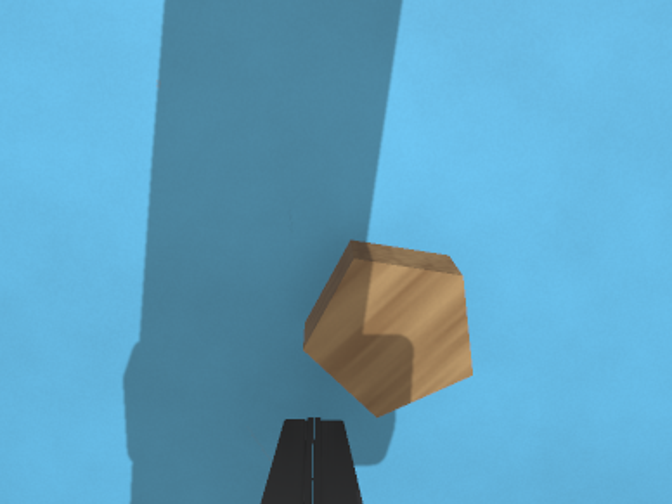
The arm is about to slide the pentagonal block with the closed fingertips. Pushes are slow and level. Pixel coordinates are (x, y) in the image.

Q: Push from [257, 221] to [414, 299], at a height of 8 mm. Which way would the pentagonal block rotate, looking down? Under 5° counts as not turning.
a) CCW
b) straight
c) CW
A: c
